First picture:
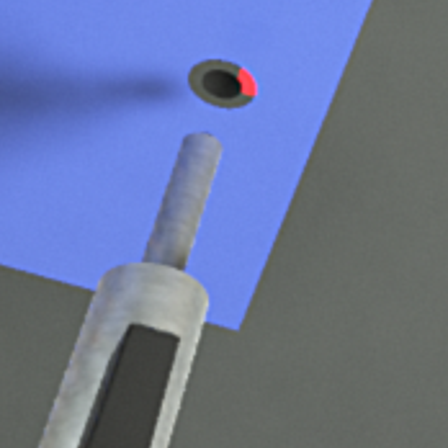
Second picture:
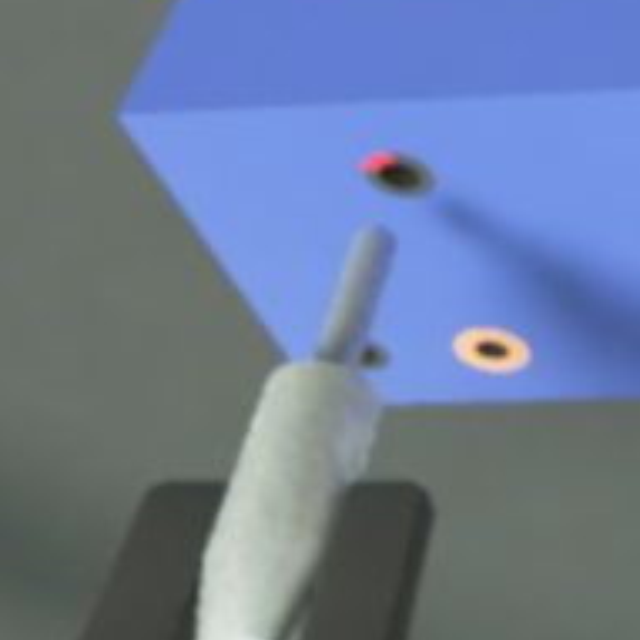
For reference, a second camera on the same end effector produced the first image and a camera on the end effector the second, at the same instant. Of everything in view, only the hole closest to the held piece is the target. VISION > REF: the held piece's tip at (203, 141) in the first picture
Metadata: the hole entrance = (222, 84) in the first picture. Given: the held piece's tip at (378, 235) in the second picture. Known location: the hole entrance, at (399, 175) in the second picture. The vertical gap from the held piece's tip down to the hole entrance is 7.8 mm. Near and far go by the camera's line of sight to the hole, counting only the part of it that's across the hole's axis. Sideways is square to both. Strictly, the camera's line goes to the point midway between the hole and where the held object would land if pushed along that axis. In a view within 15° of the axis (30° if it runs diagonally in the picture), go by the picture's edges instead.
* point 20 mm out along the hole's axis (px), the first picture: (160, 234)
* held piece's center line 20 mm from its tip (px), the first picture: (147, 313)
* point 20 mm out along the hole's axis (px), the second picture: (341, 347)
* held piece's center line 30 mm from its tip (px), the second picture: (285, 519)
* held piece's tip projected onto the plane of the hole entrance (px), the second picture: (399, 172)
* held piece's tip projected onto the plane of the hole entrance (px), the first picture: (226, 86)
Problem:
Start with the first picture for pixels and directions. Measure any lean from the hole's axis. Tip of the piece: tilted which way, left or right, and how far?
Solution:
3° to the left
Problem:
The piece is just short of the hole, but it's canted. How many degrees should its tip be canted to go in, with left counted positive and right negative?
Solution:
-3°
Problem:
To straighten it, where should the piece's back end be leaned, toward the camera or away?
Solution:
It should be leaned toward the camera.
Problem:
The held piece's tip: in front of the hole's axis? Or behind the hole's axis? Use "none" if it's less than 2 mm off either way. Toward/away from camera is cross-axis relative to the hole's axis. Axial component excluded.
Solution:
none
